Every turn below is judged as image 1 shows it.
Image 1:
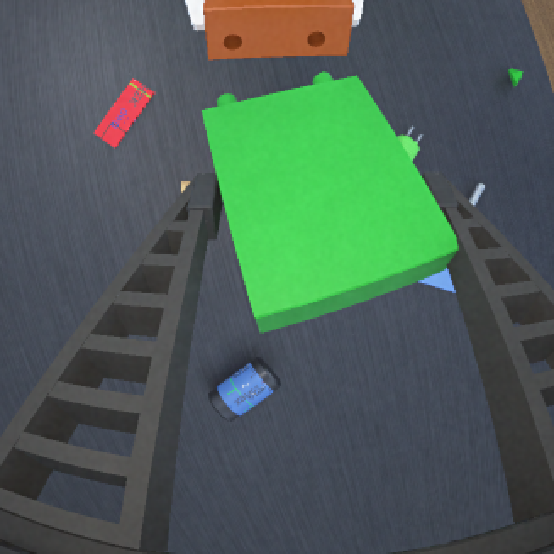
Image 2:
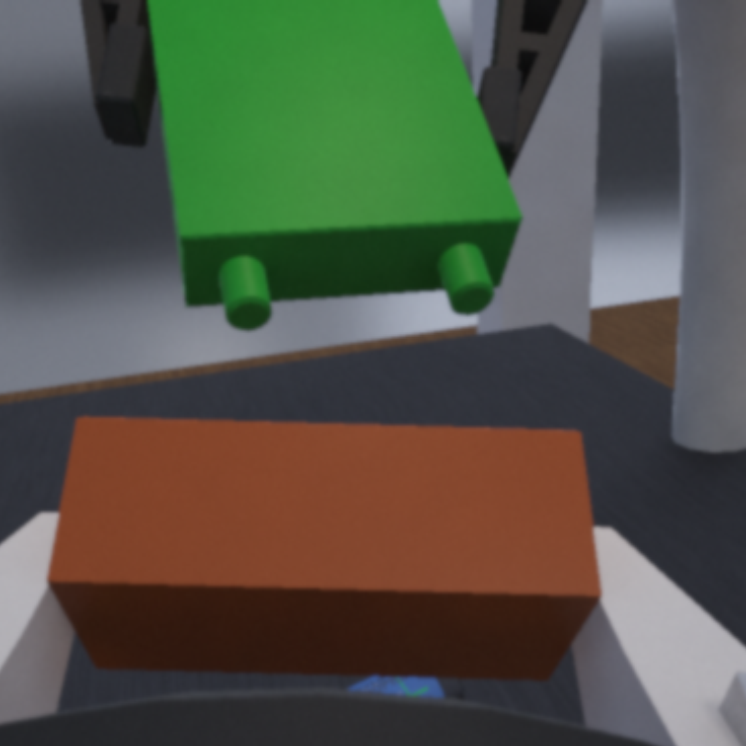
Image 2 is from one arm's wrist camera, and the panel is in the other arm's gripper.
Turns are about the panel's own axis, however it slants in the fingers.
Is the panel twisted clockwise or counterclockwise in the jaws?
Counterclockwise
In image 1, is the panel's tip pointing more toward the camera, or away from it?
Away
